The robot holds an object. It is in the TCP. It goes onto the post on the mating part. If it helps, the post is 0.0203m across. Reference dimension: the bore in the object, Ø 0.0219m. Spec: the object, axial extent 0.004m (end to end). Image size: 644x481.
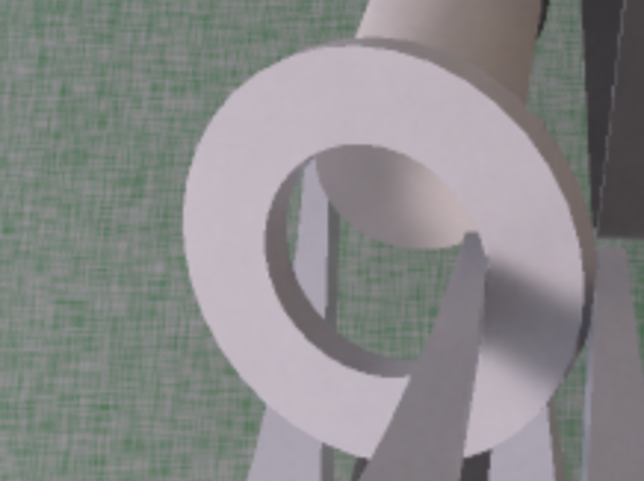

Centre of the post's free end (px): (414,164)
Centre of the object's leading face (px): (392,248)
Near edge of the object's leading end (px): (453,54)
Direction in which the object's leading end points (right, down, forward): [0.39, -0.29, 0.88]
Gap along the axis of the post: 0.0158 m
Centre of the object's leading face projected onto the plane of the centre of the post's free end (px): (415,163)
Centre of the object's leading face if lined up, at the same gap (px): (392,249)
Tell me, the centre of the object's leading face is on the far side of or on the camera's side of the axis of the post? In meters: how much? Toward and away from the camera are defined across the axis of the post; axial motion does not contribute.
Camera's side, 0.0001 m
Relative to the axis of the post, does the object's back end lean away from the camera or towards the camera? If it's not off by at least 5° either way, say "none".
Towards
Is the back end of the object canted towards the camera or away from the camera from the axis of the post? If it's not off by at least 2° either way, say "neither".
Towards
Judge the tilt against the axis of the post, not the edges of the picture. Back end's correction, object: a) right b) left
a
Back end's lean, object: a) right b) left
b
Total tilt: 20°
